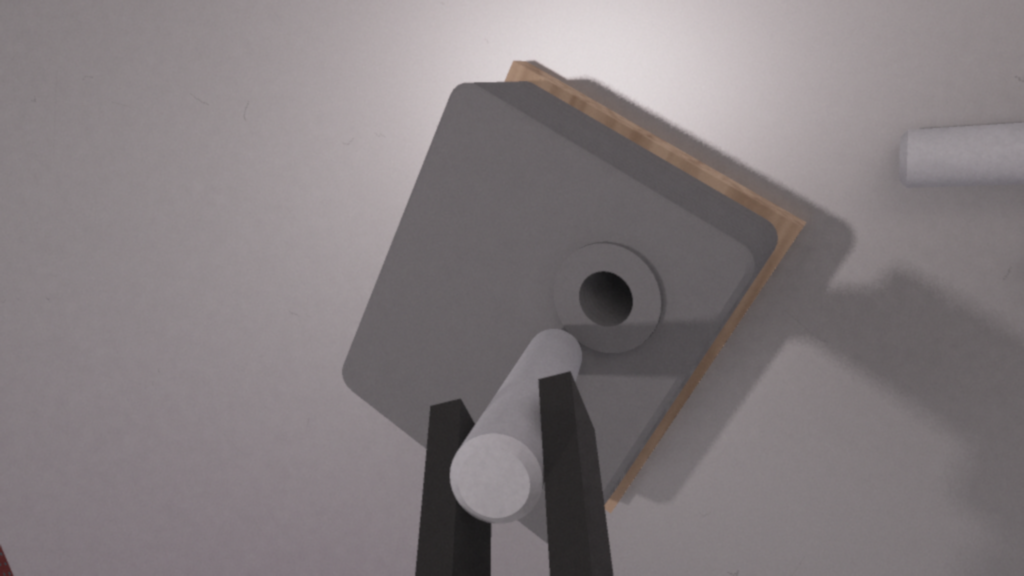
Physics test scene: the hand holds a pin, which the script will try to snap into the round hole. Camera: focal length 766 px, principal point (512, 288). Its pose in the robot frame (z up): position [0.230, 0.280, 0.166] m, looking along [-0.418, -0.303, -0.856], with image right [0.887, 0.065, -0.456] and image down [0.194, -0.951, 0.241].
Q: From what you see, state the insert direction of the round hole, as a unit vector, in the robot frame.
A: [0.00, 0.00, -1.00]
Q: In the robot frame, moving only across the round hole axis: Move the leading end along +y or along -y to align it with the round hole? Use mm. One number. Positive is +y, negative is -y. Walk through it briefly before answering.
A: Move right ≈ 8.8 mm, along [1.00, 0.07, 0.00]
Move toward the bottom of the picture ≈ -11.6 mm, along [0.07, -1.00, 0.00]
y: 8.8 × 0.07 + -11.6 × -1.0 = 12.2 mm
=> +12.2
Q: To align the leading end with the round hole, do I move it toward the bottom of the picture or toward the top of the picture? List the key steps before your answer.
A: Leading end at (555, 354), round hole at (605, 299)
Gap along the axis ≈ 3.2 mm
Pushed straight in, it lands at (561, 349)
Its miss has a component of 56.8 px toward the bottom of the picture
Scale that way ≈ 4.91 px/mm
Offset = 56.8 / 4.91 = 11.6 mm
=> Up
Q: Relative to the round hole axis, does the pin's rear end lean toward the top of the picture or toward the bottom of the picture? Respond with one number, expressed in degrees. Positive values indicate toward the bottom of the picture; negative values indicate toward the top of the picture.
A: -8
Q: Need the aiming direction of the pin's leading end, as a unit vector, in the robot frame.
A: [-0.29, -0.16, -0.94]
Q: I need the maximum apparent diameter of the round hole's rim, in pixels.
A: 58
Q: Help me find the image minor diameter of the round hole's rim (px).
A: 52
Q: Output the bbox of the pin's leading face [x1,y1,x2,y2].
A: [534, 334, 575, 374]
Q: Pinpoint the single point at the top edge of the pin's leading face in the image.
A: (555, 334)
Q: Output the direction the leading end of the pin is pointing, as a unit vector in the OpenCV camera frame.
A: [0.16, -0.14, 0.98]
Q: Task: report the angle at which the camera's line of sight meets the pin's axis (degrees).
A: 14
